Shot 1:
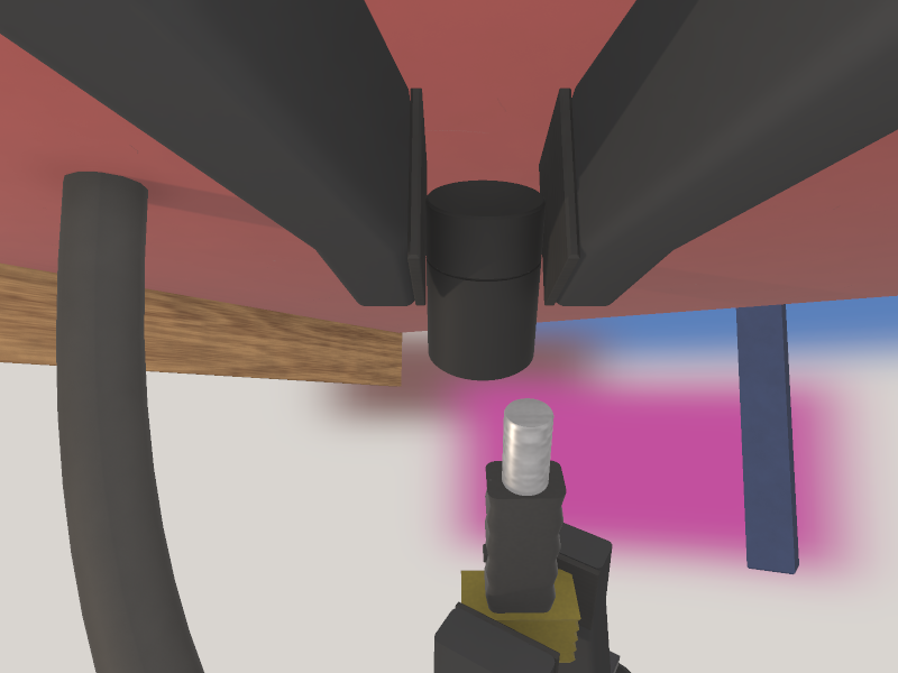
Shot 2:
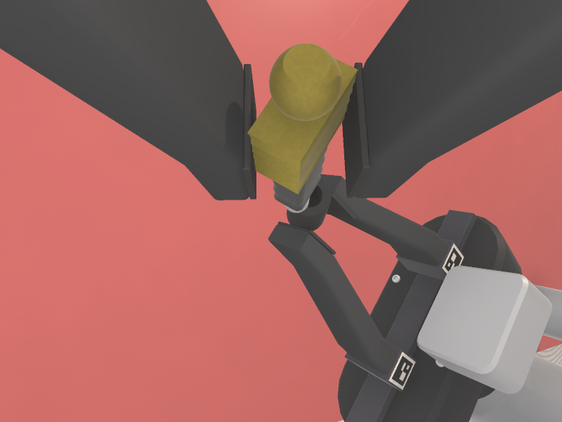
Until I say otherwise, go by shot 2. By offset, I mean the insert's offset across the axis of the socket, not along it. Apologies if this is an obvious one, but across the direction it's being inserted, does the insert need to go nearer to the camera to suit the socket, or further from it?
further

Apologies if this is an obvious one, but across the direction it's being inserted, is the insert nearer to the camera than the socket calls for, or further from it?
nearer

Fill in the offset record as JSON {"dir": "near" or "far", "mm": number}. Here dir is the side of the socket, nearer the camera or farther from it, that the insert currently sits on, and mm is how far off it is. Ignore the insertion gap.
{"dir": "near", "mm": 7.2}

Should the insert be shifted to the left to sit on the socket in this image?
No

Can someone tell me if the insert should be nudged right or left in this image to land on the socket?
It should be nudged right.
